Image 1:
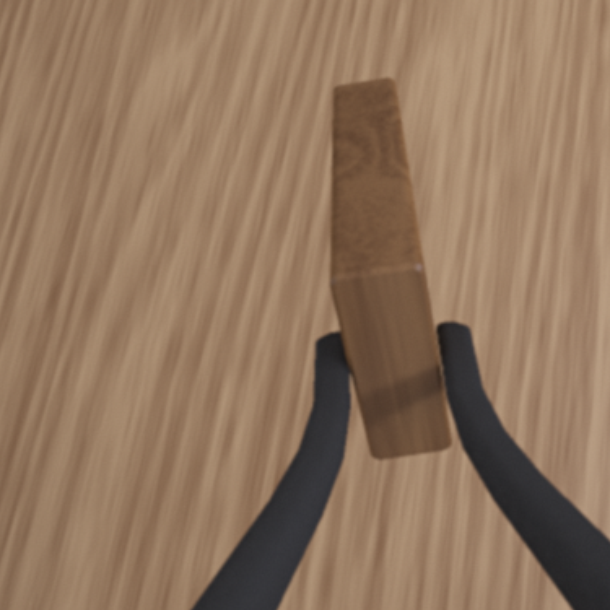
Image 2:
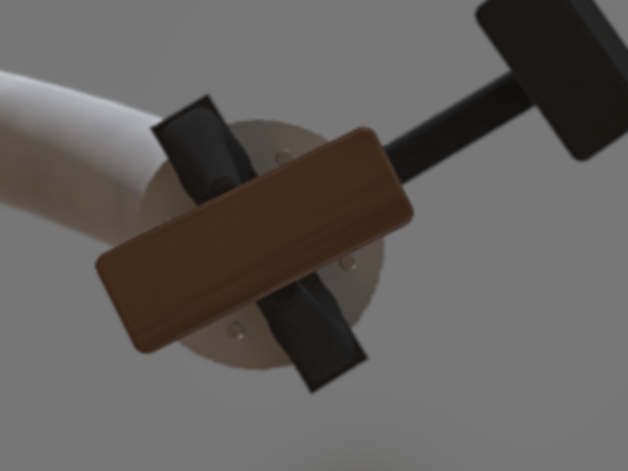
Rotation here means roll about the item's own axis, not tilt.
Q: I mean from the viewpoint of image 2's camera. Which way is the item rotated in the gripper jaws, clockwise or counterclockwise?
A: Clockwise
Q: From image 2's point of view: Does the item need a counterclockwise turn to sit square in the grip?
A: Yes
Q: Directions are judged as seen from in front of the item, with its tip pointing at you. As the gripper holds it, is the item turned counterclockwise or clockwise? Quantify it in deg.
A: Clockwise, 5°
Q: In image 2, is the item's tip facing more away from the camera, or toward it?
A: Toward
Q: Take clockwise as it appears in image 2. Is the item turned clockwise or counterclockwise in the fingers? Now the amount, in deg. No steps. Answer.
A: Clockwise, 5°
